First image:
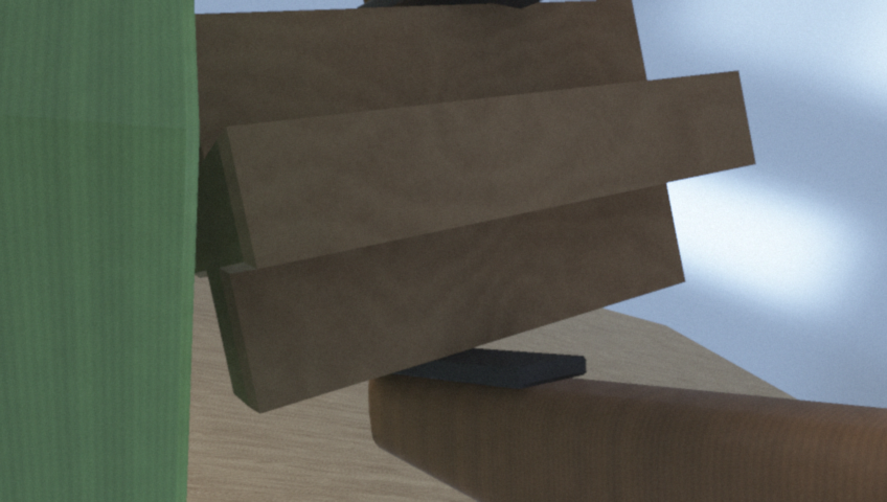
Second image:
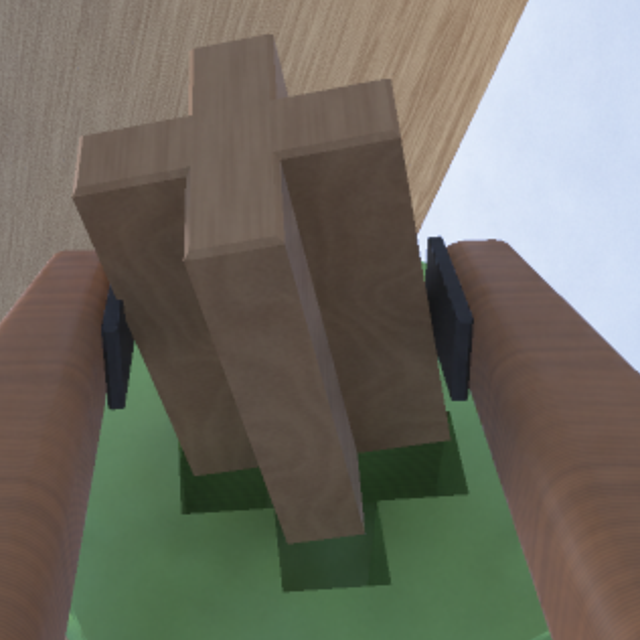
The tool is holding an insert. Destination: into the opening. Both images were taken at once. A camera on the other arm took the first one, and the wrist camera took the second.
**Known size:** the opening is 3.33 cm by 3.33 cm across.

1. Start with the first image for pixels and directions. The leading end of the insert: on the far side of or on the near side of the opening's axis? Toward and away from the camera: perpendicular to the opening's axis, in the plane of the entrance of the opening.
Far side
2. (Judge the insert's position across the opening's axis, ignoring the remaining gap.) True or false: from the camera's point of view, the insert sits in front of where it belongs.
False
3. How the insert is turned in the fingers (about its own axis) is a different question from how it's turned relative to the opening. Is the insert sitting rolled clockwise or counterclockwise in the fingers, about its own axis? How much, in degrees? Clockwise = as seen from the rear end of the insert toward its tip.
0.1° clockwise
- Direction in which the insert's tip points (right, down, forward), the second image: [0.22, 0.67, 0.70]
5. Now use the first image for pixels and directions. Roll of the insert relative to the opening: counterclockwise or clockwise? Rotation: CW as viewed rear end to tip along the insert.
Clockwise
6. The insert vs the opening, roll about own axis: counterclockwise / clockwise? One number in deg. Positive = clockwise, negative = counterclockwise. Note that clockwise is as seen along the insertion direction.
+3.0
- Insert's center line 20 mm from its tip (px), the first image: (426, 184)
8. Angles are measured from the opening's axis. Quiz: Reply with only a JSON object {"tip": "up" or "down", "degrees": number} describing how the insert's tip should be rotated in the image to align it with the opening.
{"tip": "up", "degrees": 11.3}
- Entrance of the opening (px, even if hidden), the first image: (160, 220)
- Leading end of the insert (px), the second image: (319, 431)
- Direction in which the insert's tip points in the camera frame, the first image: [-0.87, 0.20, -0.45]
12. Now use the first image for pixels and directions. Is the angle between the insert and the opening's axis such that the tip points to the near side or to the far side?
Near side
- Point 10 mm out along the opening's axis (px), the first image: (295, 223)
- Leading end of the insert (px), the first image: (202, 223)
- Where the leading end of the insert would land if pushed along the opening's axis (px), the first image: (159, 222)
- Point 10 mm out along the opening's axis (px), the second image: (322, 410)
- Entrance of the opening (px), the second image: (319, 461)
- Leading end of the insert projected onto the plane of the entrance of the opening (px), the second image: (318, 446)
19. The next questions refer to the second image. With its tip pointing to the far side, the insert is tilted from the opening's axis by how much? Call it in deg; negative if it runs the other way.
-0.2
